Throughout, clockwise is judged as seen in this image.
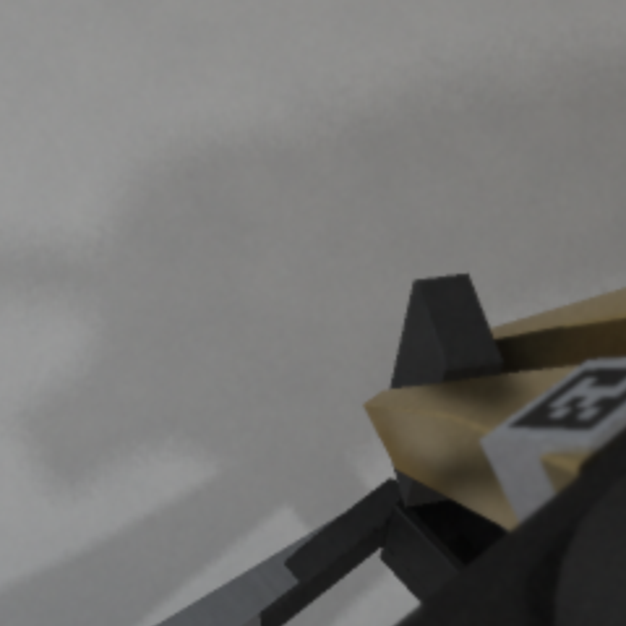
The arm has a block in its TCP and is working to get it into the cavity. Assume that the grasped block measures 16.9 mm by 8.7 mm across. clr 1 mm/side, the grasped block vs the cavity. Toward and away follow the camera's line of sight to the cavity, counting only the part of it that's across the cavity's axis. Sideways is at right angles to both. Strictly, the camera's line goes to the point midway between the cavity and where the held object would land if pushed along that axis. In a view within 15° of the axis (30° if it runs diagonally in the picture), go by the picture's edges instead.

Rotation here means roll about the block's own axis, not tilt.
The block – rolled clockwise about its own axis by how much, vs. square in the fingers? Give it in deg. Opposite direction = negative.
27.4
